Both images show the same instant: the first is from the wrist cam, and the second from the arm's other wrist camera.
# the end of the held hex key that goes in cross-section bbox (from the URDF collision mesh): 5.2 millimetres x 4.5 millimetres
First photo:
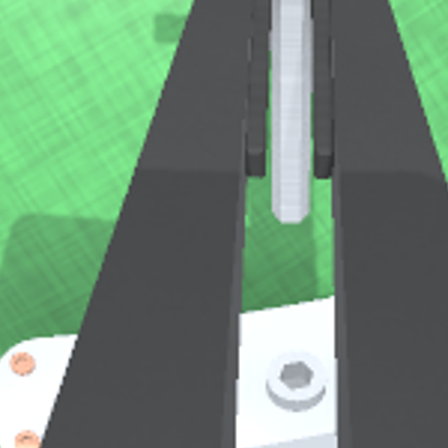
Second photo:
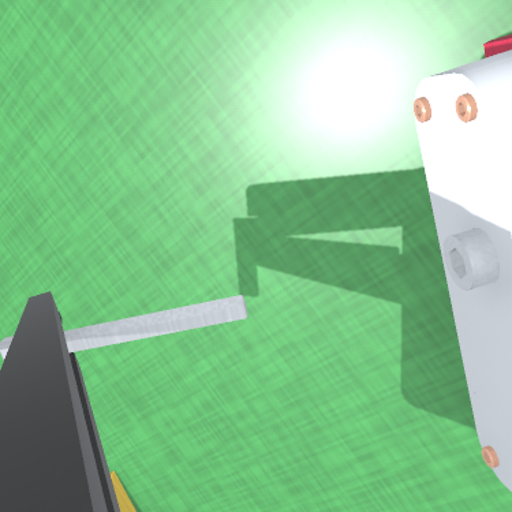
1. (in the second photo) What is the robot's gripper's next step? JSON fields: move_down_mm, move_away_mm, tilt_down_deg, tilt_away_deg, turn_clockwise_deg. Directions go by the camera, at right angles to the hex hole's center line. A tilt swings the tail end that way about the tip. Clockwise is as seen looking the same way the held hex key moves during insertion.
{"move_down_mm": 3.5, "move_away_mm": -8.2, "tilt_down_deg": 6, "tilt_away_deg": -10, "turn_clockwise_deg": -13}
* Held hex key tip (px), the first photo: (290, 213)
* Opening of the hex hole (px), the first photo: (296, 375)
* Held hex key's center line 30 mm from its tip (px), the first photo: (291, 40)
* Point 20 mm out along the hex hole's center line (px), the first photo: (298, 318)
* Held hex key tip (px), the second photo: (245, 306)
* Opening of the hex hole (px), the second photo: (457, 263)
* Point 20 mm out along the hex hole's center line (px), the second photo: (342, 297)
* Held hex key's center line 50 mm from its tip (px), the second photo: (7, 353)
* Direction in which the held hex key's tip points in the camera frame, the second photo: [0.94, -0.20, -0.29]
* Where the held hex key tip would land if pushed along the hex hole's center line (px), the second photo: (433, 250)
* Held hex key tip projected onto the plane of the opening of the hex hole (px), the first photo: (288, 331)
